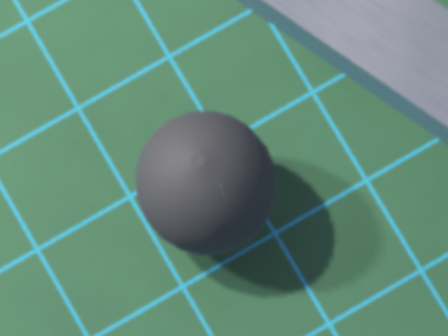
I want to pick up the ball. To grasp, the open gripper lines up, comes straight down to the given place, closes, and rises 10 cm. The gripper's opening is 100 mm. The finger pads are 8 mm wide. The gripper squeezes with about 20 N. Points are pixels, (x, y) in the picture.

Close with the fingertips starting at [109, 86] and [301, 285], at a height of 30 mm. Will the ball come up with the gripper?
Yes
